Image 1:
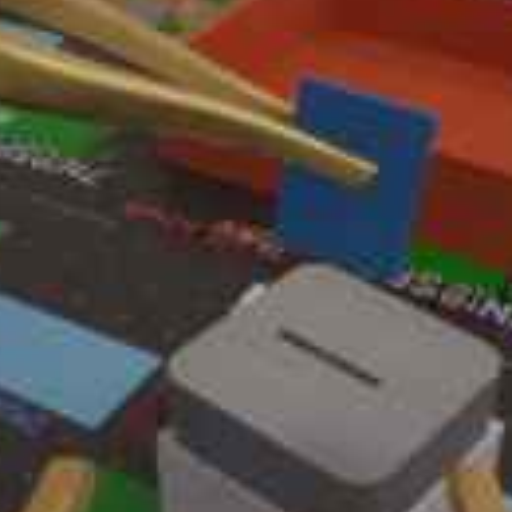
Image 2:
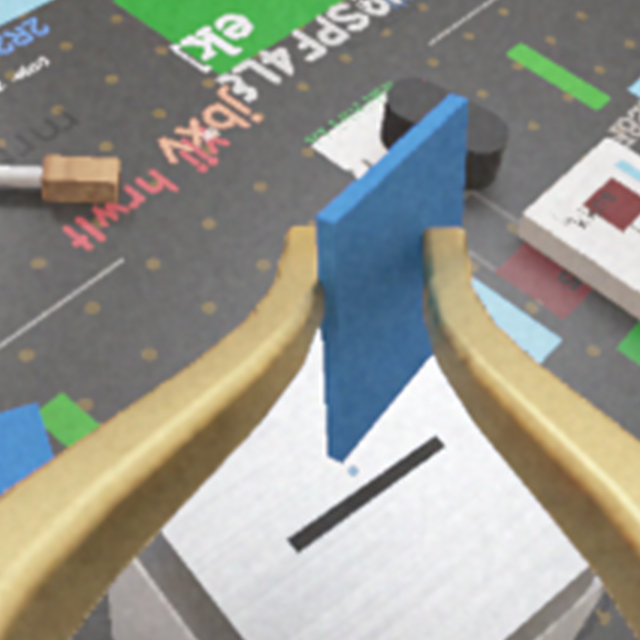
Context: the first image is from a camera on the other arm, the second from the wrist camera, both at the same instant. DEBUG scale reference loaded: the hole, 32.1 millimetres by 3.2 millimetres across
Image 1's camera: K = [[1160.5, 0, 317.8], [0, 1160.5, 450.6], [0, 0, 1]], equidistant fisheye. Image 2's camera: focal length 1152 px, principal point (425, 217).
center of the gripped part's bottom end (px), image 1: (333, 260)
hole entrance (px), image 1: (328, 357)
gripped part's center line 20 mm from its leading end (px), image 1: (351, 182)
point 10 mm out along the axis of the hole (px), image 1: (329, 326)
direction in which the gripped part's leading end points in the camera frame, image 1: [-0.19, 0.80, 0.56]
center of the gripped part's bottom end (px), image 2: (395, 389)
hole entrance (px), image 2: (370, 491)
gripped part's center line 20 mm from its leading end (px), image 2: (396, 283)
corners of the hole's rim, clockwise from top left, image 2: (285, 539), (435, 433), (448, 446), (297, 554)
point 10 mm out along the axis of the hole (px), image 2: (378, 459)
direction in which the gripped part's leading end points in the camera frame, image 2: [-0.02, 0.79, 0.61]
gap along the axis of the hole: 29.6 mm
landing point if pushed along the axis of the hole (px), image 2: (369, 491)
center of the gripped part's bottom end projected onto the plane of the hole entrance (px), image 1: (327, 357)

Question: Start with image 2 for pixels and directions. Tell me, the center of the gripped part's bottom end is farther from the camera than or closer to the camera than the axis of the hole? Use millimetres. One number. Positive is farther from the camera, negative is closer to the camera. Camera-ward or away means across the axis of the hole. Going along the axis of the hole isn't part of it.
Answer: -0.1

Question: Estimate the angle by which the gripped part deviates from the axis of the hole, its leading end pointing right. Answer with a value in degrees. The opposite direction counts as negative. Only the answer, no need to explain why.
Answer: 9.8

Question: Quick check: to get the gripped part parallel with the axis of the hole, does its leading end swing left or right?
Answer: left

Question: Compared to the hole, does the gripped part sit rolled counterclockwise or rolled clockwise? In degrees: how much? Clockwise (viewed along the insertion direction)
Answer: 16.9° counterclockwise

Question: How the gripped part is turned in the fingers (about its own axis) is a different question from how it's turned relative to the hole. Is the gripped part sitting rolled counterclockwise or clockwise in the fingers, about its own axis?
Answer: clockwise

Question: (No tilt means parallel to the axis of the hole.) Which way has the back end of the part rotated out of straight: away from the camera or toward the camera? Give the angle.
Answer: Away from the camera, 8.6°

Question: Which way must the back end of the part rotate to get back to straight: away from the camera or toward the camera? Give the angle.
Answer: Toward the camera, 8.6°

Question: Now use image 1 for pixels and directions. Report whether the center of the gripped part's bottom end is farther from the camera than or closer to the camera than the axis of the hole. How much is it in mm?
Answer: 0.0 mm
